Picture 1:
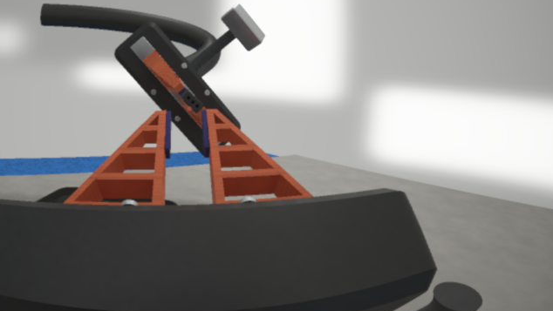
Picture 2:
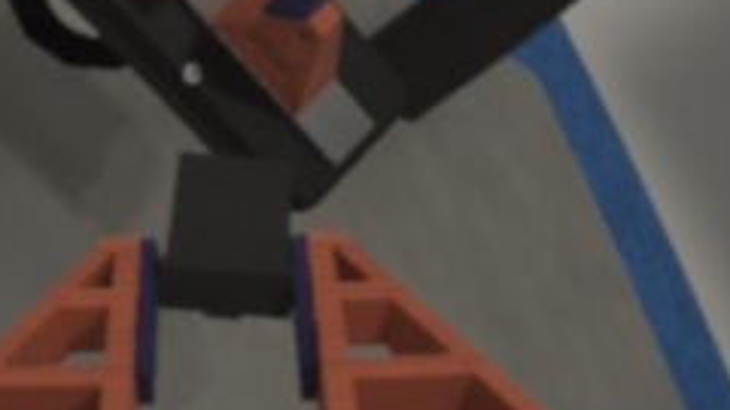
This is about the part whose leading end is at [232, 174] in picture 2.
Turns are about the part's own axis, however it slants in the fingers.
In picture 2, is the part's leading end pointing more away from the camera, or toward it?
away
